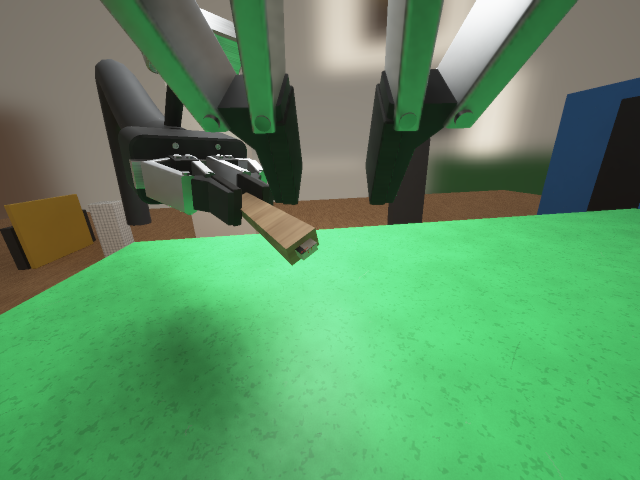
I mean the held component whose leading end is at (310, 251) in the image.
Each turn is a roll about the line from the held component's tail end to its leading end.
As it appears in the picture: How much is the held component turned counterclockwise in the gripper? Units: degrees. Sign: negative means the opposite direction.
24

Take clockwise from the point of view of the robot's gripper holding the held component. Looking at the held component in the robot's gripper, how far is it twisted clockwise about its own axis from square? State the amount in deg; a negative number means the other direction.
24

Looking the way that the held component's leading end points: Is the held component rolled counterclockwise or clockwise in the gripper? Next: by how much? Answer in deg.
24° clockwise
